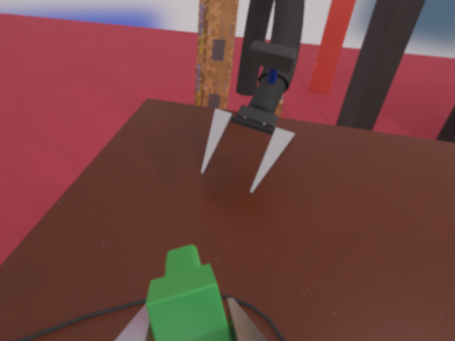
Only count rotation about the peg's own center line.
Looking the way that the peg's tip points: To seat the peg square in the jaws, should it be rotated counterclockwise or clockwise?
clockwise

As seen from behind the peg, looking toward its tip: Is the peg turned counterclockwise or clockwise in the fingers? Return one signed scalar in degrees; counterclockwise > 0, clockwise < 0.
14.6

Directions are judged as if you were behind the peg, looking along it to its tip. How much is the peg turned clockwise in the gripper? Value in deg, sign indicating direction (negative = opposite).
-14.6
